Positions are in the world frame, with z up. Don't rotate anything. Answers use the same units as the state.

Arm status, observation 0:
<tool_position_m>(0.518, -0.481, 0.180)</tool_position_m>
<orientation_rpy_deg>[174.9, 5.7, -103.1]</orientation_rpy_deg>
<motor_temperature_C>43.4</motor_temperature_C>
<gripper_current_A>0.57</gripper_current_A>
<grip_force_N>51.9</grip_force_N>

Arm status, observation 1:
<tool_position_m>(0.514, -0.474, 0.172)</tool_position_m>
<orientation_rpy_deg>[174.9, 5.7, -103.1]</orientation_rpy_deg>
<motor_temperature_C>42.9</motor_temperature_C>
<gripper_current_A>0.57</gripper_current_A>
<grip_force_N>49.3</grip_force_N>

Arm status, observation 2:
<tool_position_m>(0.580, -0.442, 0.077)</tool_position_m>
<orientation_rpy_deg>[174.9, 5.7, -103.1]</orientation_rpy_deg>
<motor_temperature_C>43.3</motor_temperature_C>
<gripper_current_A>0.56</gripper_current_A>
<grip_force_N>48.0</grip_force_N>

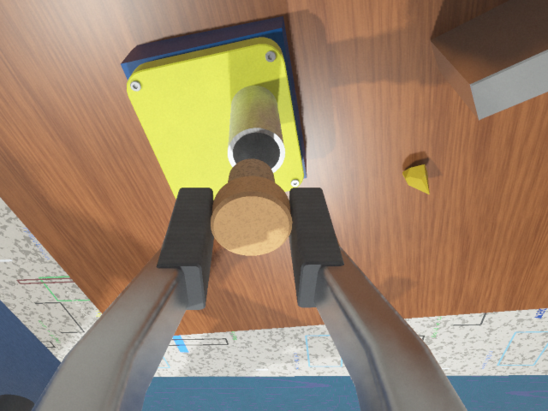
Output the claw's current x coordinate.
0.580 m

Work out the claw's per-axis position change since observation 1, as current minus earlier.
(0.066, 0.032, -0.095)
